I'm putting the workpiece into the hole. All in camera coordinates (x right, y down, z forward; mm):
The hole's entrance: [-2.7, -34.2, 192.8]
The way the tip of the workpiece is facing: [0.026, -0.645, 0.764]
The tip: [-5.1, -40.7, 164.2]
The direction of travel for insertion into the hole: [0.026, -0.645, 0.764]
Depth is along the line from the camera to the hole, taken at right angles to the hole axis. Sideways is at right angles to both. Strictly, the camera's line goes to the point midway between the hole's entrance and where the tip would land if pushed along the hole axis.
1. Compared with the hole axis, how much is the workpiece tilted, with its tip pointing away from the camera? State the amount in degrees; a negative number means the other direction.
0
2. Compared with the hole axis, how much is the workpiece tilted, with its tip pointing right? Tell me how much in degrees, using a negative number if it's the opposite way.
0
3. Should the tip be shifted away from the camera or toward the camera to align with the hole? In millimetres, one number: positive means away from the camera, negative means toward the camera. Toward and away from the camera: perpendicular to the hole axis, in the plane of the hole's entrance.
23.2
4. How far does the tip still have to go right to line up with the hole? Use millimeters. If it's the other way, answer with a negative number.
4.1
